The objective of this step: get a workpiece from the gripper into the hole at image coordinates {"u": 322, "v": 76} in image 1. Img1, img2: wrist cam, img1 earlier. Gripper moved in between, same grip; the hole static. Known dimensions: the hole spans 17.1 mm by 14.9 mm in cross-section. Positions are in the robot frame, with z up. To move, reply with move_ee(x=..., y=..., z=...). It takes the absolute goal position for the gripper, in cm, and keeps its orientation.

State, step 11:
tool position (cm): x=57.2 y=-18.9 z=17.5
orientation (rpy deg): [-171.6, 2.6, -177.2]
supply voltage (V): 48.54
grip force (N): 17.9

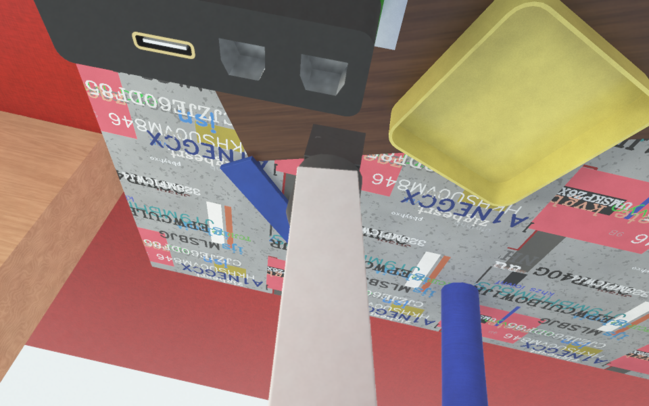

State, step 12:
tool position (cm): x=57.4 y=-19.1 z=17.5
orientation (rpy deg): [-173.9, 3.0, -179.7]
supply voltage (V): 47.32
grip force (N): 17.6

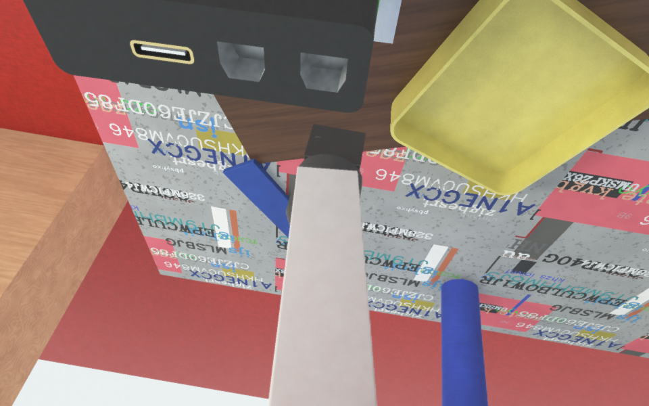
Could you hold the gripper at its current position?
move_ee(x=57.4, y=-19.1, z=17.5)

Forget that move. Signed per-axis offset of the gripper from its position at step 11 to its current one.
x=0.2 y=-0.2 z=0.0

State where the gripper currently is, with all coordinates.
x=57.4 y=-19.1 z=17.5
